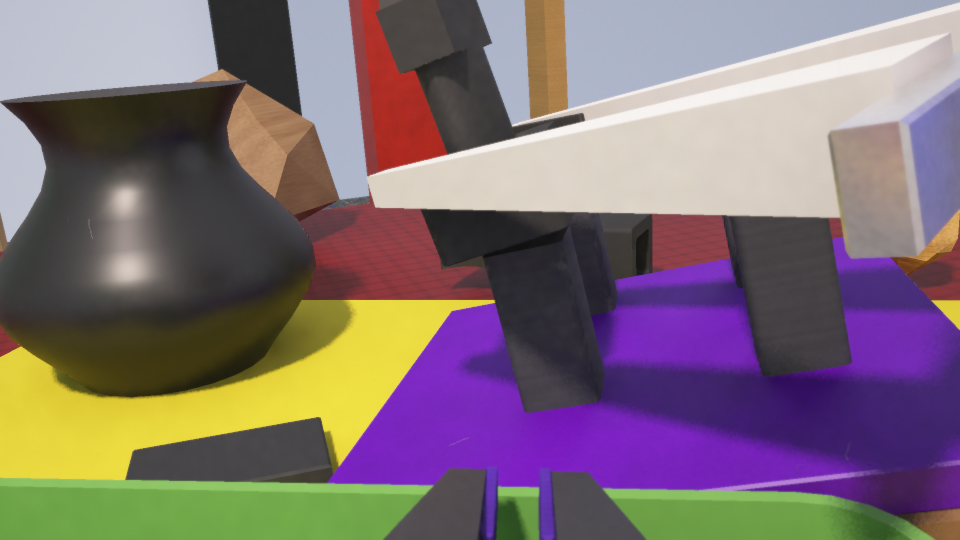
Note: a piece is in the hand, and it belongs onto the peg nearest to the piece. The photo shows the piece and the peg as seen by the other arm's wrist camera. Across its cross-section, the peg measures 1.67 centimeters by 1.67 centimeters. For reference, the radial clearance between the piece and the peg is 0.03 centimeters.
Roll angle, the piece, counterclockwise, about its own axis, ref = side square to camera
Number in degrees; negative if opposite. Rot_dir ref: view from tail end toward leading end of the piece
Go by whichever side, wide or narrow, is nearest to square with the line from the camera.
-14
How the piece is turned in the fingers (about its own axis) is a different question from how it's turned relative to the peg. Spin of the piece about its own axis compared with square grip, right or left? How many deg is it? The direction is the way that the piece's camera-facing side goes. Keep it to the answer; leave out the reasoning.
30° right
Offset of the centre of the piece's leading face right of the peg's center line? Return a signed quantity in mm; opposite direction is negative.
-1.9
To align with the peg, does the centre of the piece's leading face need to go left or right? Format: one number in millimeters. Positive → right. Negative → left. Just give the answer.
+1.9
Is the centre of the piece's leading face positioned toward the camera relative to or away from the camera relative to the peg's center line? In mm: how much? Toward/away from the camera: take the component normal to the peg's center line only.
0.4 mm away
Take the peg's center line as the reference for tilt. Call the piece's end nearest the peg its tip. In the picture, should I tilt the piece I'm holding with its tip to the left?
Yes
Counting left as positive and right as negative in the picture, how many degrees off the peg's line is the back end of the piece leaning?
6°
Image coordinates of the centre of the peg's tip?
[526, 240]
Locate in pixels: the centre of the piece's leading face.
[515, 231]
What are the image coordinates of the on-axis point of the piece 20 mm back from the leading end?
[481, 140]
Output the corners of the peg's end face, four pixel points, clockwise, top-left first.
[496, 238], [570, 222], [561, 242], [480, 258]
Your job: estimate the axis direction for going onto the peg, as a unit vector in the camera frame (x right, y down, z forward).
[0.25, 0.94, 0.23]
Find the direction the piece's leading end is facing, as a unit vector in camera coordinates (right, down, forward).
[0.36, 0.91, 0.22]
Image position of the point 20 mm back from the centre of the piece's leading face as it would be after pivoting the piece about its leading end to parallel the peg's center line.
[491, 137]
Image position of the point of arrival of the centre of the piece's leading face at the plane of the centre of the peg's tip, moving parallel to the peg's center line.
[518, 241]
